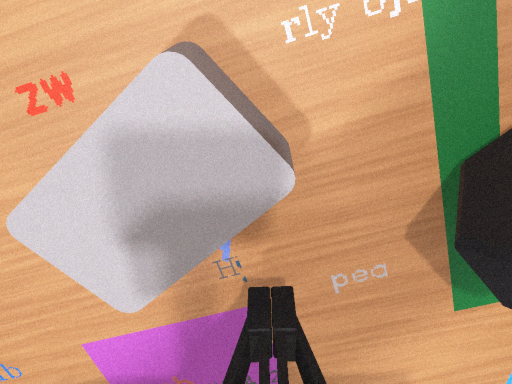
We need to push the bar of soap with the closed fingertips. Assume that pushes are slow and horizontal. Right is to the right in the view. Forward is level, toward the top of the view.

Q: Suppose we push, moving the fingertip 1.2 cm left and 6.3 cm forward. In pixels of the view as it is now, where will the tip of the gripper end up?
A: (232, 136)

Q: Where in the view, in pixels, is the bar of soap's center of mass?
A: (155, 187)

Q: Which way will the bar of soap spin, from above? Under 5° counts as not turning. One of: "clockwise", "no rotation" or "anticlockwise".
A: anticlockwise

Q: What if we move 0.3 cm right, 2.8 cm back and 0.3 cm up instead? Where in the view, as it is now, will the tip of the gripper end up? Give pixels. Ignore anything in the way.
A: (276, 359)

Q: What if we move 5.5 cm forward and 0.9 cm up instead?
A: (275, 174)

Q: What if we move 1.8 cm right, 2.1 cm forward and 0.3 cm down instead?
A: (324, 250)

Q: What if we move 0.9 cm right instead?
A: (294, 300)
